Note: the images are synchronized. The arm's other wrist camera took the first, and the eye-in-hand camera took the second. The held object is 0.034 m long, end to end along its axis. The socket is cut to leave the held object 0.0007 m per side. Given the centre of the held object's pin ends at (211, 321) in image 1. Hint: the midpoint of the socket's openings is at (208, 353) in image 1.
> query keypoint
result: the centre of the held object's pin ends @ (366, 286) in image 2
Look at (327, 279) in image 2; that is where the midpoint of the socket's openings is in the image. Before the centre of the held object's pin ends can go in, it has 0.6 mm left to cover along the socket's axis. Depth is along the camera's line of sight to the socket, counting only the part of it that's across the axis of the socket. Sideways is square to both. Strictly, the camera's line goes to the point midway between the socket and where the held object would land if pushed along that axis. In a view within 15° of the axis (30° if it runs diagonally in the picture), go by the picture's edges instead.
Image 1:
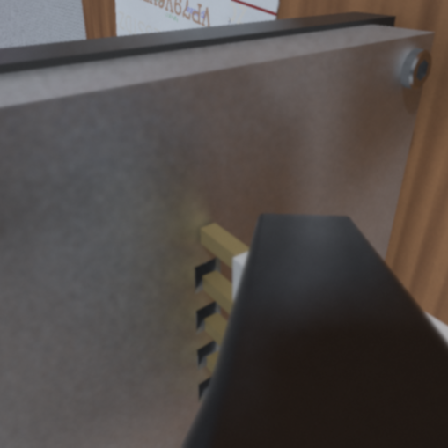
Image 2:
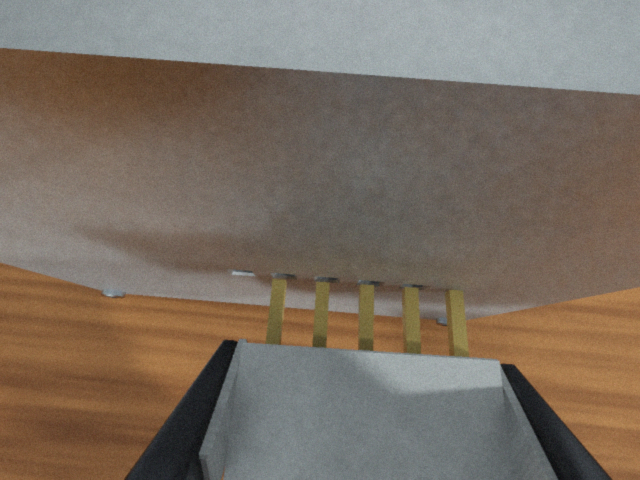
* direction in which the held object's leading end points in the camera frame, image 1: [-0.58, -0.39, 0.72]
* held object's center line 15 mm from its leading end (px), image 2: (365, 373)
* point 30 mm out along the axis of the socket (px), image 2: (313, 464)
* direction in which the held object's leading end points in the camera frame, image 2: [0.06, -0.93, 0.36]
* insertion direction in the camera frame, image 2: [0.08, -0.95, 0.29]
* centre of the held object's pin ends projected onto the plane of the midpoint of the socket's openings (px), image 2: (366, 283)
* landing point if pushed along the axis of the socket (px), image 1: (209, 319)
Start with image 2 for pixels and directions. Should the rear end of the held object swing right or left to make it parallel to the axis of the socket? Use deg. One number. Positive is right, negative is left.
-1
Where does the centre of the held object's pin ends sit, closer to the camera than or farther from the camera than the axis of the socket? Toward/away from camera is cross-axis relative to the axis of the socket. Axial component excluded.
farther
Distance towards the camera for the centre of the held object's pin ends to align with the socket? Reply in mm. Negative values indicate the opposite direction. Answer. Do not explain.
0.7
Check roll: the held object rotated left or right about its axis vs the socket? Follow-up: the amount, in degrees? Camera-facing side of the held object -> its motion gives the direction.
1° left
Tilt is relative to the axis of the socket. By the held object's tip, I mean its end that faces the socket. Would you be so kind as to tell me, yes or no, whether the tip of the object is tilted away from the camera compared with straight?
Yes
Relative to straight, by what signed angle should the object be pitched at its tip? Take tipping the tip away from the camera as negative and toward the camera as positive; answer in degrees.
+4°
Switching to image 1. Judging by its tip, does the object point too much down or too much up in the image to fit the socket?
up
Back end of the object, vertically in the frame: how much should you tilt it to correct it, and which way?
3°, up
